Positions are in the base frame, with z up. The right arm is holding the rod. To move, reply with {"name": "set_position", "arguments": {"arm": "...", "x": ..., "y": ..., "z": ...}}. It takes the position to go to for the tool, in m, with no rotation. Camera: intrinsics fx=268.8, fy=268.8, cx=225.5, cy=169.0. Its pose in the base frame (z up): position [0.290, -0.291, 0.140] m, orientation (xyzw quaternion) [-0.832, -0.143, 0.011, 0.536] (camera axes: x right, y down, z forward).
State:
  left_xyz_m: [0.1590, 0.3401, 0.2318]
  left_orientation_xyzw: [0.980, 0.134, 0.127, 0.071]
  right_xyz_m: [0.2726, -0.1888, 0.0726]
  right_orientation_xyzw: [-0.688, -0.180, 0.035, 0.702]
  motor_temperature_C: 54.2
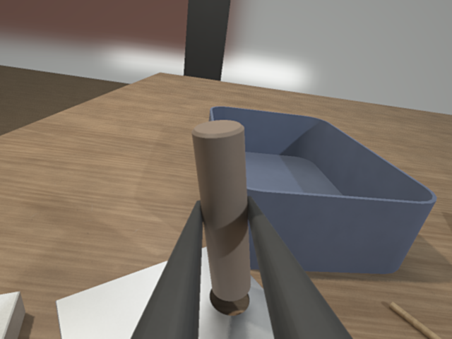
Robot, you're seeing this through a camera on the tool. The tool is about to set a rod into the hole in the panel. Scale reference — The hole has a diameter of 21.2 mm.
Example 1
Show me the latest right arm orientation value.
[-0.688, -0.180, 0.035, 0.702]

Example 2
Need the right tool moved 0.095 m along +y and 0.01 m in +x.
{"name": "set_position", "arguments": {"arm": "right", "x": 0.2826, "y": -0.0938, "z": 0.0726}}
